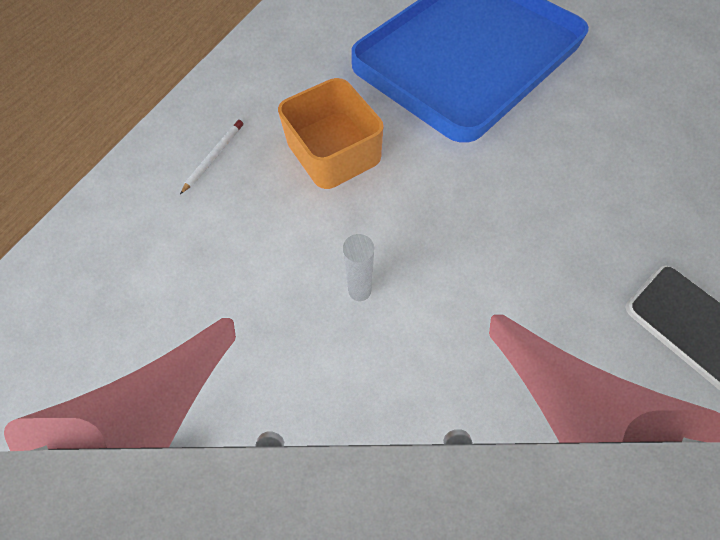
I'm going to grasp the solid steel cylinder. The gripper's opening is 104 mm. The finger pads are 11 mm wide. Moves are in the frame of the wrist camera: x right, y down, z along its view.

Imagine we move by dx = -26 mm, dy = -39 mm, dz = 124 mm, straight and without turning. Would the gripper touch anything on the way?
No.
